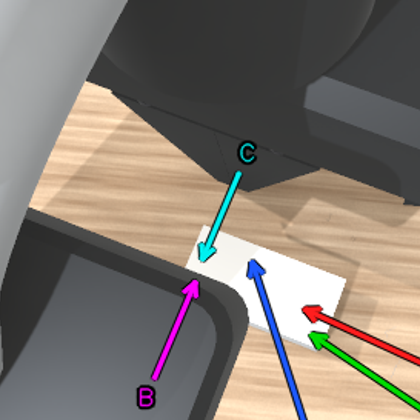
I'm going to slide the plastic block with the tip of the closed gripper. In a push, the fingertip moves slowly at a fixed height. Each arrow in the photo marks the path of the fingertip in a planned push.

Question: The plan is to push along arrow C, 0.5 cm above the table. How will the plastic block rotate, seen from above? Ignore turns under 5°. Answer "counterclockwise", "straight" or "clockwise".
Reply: counterclockwise
